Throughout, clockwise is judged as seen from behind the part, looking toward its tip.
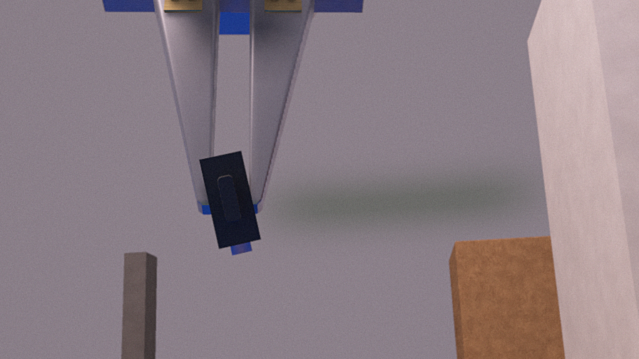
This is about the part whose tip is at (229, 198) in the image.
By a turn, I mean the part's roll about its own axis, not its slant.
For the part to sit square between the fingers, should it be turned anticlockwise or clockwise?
Anticlockwise
